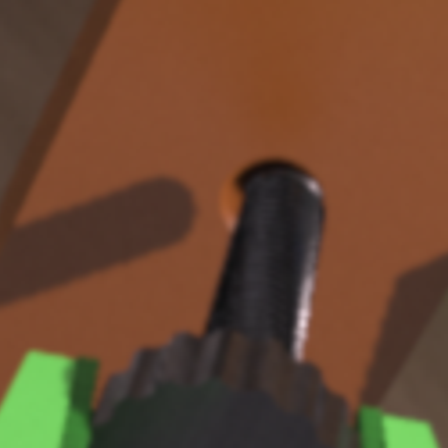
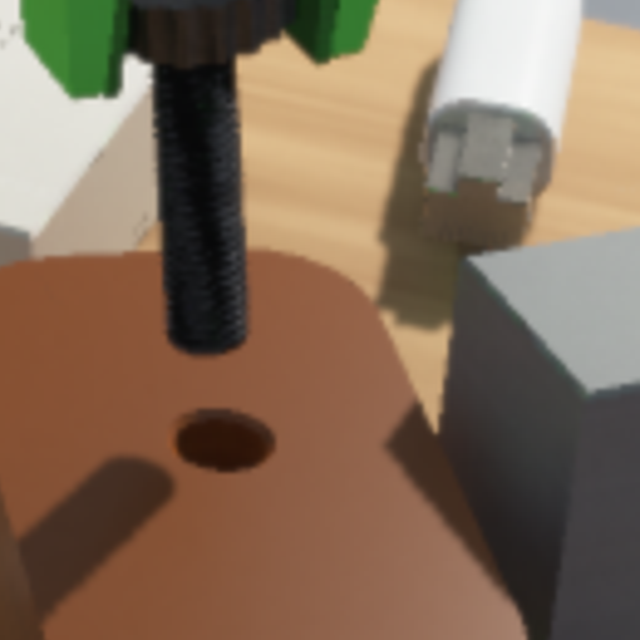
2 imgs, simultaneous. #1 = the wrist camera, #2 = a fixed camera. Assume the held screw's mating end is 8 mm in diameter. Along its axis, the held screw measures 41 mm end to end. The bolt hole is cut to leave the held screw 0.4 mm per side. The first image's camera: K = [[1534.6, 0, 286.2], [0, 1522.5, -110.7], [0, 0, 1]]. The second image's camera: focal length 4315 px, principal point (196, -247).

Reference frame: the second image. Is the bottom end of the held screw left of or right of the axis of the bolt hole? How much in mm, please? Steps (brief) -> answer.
Tip at (207, 334), bolt hole at (221, 439)
Gap along the axis ≈ 8.5 mm
Pushed straight in, it lands at (200, 410)
Its miss has a component of 24.2 px left
Scale that way ≈ 10.78 px/mm
Offset = 24.2 / 10.78 = 2.2 mm
Answer: 2.2 mm left
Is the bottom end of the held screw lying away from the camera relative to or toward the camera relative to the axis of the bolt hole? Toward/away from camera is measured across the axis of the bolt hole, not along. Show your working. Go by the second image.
The second image: tip at (207, 334), bolt hole at (221, 439)
The first image: tip at (283, 207), bolt hole at (272, 202)
Let g be the gap along the axis, d the offset away from the second image's camera, and s the offset to the right in the second image
s ≈ -2.2 mm
In the second image it looks 9.4 mm out along the axis: 0.82 g + 0.57 d = 9.4
In the first image it looks 0.4 mm out along the axis: 0.52 g - 0.64 d + 0.56 s = 0.4
Solving: g = 8.5 mm, d = 4.3 mm
Answer: away
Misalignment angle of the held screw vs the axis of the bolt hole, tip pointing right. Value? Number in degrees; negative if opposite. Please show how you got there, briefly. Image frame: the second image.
Tip at (207, 334)
30 mm back along its center line: (193, 57)
If it were straight, that would be at (236, 52)
The difference has a component of 42.4 px left
At about 11.2 px/mm, that's 42.4 / 11.2 = 3.8 mm
Its tail end leans asin(3.8 / 30) = 7° that way, so its tip points right
Answer: 7
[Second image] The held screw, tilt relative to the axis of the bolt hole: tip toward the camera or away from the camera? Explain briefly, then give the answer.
If it were straight, the held screw would be seen about 57° from end-on
It's seen about 55° from end-on
Its tail end leans 57 - 55 = 2° toward the camera, so its tip points away from the camera
Answer: away
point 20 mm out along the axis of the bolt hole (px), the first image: (271, 326)
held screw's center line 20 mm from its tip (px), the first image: (254, 329)
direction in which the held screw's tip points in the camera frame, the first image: [0.12, -0.29, 0.95]
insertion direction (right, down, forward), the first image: [0.00, -0.34, 0.94]
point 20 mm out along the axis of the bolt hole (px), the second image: (240, 256)
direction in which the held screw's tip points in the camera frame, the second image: [0.04, 0.89, 0.46]
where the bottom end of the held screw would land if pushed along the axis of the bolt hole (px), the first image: (283, 160)
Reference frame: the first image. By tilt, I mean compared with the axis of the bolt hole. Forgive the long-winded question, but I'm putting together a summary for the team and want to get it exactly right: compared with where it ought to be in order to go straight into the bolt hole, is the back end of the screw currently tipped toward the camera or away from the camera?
Toward
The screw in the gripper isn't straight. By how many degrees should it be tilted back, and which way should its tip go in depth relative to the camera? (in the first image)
3°, tip toward the camera
